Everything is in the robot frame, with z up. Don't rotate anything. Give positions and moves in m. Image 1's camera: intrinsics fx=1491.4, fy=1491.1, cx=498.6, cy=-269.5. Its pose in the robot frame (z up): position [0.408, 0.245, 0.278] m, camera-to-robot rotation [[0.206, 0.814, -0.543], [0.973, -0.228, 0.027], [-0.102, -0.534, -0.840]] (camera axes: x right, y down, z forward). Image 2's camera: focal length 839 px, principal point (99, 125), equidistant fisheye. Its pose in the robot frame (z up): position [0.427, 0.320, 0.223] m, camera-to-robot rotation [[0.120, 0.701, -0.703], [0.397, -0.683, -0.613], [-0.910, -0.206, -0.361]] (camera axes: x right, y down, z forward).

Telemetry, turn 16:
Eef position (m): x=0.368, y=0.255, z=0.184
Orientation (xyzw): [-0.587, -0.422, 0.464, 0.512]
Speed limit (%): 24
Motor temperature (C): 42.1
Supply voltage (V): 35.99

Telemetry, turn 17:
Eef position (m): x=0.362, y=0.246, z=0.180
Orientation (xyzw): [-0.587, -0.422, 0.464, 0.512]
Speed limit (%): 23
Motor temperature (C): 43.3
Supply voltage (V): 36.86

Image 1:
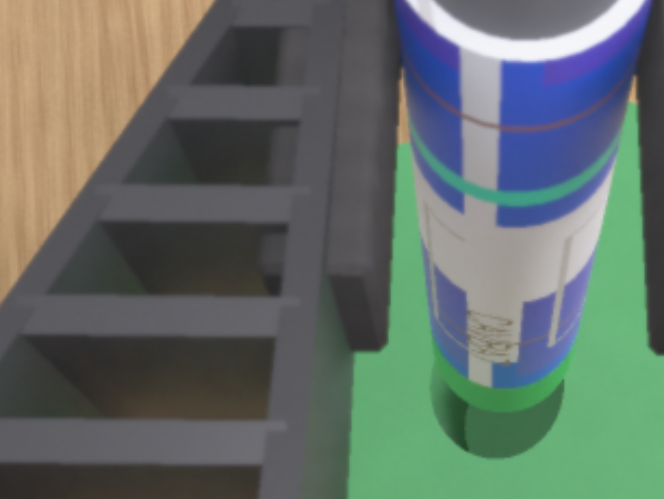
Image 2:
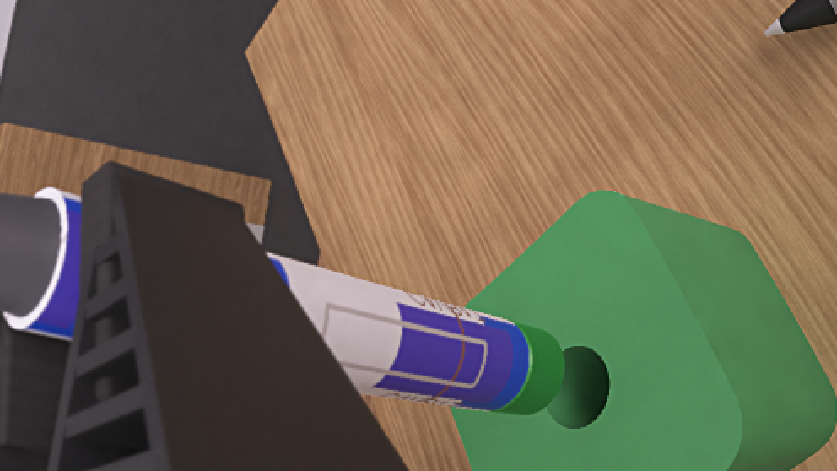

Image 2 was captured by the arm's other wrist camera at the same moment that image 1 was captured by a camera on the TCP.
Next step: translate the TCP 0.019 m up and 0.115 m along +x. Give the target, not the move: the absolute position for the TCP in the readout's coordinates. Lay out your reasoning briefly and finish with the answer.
Now at x=0.362, y=0.246, z=0.180
Move by x=0.115, y=0.000, z=0.019
x: 0.362 + 0.115 = 0.477
y: 0.246 + 0.000 = 0.246
z: 0.180 + 0.019 = 0.199
So: x=0.477, y=0.246, z=0.199
